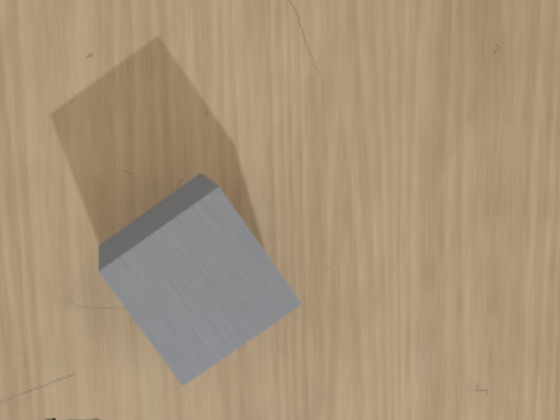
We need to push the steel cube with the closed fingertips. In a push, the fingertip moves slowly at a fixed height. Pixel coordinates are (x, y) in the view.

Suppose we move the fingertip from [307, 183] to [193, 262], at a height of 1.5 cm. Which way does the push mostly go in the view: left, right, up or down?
left

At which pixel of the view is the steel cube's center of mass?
[192, 272]

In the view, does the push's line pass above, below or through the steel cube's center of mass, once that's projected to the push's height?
Through it

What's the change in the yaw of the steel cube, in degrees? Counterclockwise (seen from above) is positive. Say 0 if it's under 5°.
0
